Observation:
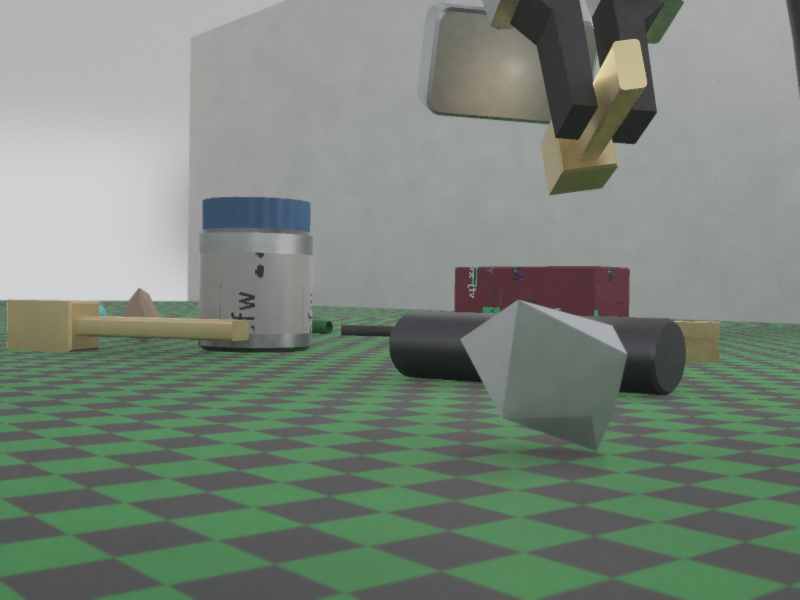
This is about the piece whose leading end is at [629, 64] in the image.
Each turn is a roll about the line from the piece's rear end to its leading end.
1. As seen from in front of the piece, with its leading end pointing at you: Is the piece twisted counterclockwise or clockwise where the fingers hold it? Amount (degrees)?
9° counterclockwise
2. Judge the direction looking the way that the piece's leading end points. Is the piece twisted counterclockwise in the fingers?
no
